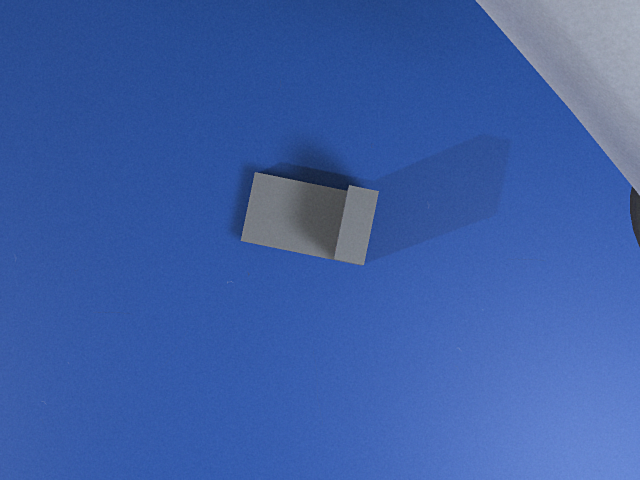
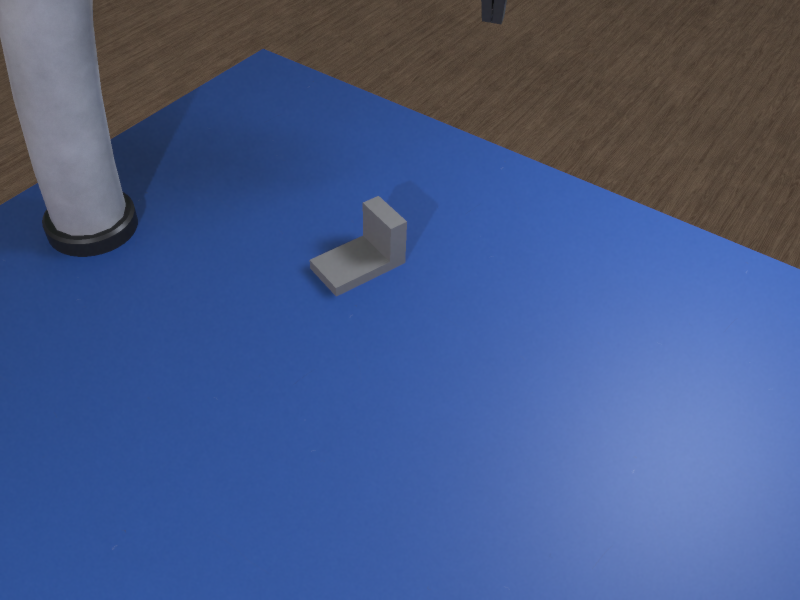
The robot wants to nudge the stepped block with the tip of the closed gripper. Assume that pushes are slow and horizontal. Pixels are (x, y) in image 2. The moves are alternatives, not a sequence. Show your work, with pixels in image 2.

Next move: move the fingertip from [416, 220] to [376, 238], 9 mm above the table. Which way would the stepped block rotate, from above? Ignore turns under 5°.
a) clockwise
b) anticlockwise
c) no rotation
Center of mass: [369, 246]
Looking along the push, its line passes 15 mm right of the center of mass.
Pushing on the right turns it counterclockwise.
Answer: b

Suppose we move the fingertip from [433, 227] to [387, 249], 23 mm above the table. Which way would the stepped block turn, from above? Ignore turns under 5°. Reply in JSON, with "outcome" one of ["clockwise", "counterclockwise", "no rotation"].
Center of mass: [369, 246]
Looking along the push, its line passes 17 mm left of the center of mass.
Pushing on the left turns it clockwise.
Answer: {"outcome": "clockwise"}
